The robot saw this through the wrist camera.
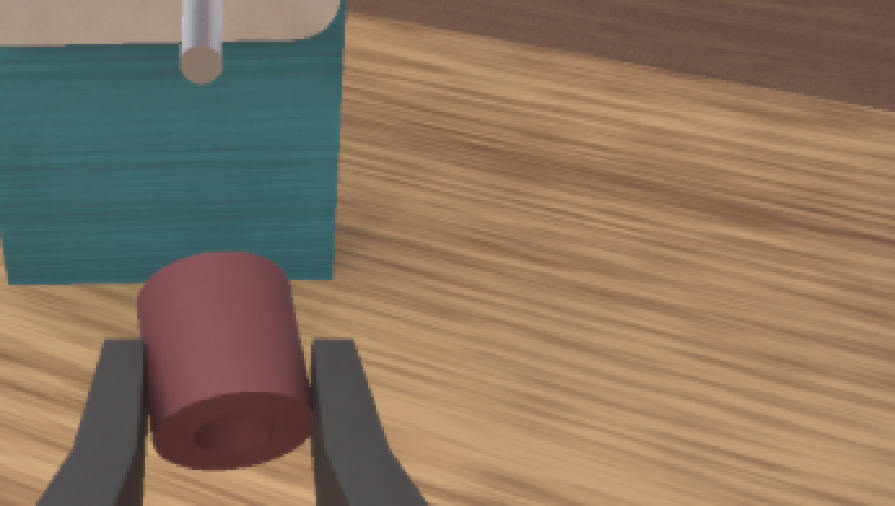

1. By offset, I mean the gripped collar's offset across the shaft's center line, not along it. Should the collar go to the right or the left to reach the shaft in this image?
The left
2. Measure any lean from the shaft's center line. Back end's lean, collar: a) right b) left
a
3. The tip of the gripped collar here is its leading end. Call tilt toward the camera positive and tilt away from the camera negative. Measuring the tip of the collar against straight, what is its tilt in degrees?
+18°
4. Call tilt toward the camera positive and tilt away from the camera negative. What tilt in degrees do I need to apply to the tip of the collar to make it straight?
-18°
